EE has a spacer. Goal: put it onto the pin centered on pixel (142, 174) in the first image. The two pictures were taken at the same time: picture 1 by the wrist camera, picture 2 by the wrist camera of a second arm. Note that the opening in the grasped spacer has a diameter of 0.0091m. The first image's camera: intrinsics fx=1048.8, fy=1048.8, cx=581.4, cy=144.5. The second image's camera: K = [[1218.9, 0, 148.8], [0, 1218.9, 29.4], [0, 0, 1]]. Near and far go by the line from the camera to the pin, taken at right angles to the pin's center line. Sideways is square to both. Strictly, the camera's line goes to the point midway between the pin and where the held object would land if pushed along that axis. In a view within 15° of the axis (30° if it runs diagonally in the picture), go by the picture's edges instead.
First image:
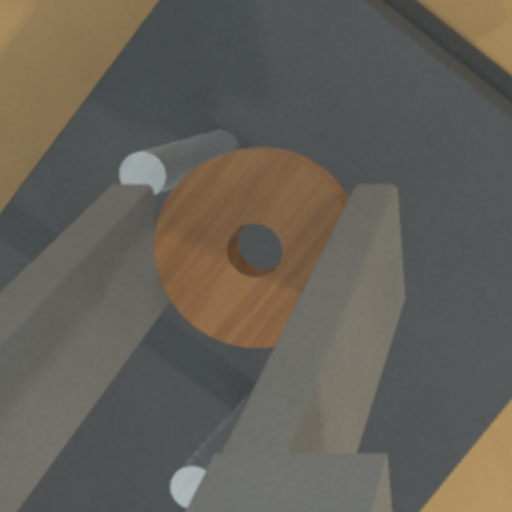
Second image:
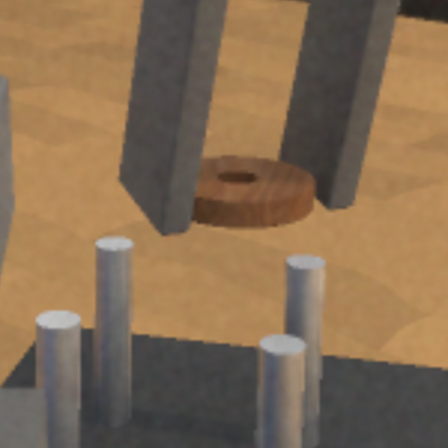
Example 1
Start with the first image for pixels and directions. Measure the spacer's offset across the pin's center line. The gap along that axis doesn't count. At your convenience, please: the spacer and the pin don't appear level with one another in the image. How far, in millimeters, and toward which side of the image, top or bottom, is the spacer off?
Toward the bottom, 20 mm
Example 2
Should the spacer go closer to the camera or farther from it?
Farther
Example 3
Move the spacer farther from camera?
Yes
